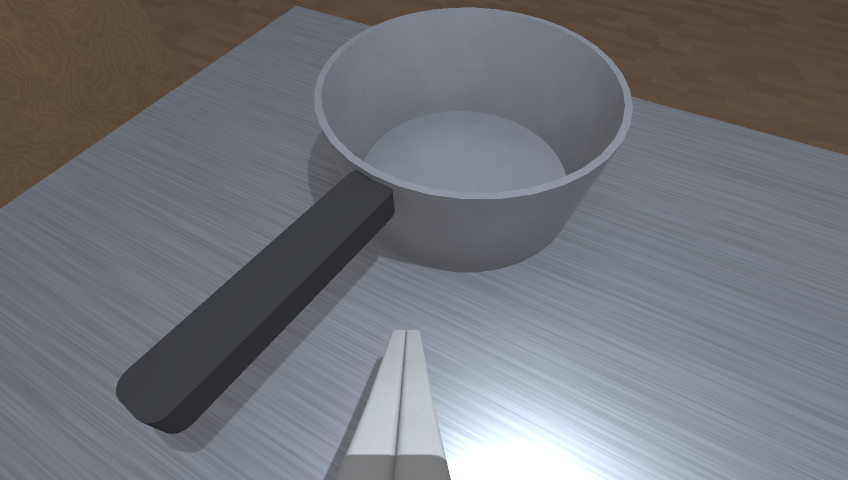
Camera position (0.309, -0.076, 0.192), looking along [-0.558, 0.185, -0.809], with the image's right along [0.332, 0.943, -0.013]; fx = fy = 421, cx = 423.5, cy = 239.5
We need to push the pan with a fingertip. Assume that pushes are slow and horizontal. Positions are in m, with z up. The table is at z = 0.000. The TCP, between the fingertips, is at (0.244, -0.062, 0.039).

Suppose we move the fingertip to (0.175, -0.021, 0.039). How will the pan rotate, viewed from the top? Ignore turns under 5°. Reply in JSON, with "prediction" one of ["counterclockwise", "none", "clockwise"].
{"prediction": "none"}
